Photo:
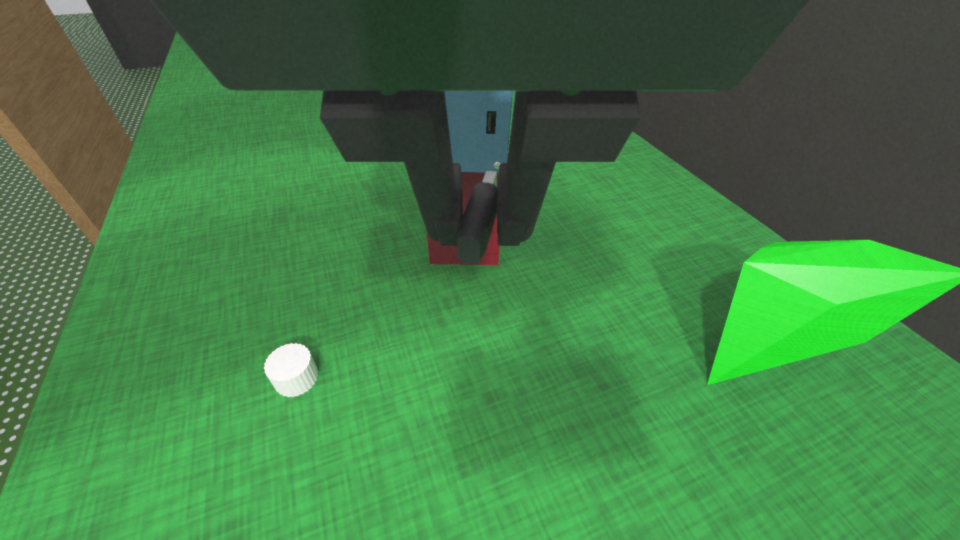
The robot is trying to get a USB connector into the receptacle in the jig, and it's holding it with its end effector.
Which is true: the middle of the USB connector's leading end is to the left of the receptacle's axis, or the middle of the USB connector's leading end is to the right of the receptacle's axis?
Left
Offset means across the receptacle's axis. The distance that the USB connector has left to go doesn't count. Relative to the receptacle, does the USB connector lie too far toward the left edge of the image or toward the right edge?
It lies too far toward the left edge.
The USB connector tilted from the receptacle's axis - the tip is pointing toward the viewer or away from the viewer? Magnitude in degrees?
3° away
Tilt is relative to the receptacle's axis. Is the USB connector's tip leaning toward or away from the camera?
It's leaning away from the camera.
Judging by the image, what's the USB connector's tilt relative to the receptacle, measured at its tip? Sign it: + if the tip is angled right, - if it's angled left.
11°
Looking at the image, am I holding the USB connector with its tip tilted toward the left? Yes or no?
No
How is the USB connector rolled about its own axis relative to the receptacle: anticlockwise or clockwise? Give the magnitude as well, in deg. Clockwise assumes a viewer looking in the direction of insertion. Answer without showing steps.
2° anticlockwise
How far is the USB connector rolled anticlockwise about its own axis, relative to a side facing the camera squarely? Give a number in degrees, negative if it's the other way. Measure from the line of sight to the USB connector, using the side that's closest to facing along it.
15
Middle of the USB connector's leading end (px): (491, 183)
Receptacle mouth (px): (491, 122)
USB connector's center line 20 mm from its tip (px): (482, 209)
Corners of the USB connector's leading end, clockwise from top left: (486, 170), (497, 171), (496, 196), (485, 195)
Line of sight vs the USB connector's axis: 32°
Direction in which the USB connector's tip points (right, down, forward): [0.19, -0.66, 0.73]
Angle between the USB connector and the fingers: 59°
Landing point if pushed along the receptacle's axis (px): (489, 123)
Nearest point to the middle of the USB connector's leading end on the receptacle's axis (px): (493, 182)
